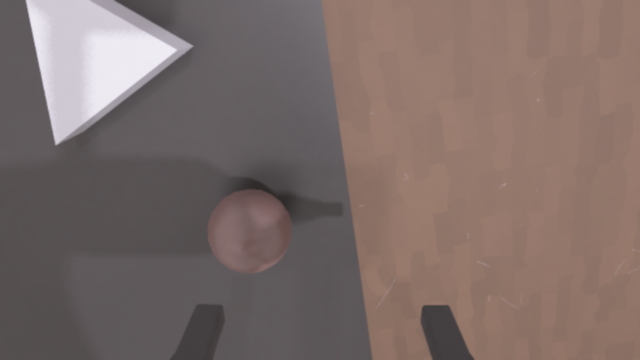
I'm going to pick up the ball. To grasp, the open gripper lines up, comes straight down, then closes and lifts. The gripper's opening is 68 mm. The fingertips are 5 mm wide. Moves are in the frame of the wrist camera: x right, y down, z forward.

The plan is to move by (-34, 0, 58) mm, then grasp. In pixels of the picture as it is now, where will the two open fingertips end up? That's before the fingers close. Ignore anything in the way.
(185, 272) and (322, 272)

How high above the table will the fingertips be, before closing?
24 mm

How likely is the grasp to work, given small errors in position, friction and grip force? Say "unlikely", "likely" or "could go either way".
unlikely

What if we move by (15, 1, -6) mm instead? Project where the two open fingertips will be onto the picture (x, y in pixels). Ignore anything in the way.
(266, 323) and (472, 324)

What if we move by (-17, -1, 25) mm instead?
(199, 288) and (364, 289)

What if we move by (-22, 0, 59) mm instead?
(209, 272) and (345, 272)

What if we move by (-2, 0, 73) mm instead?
(253, 265) and (380, 266)
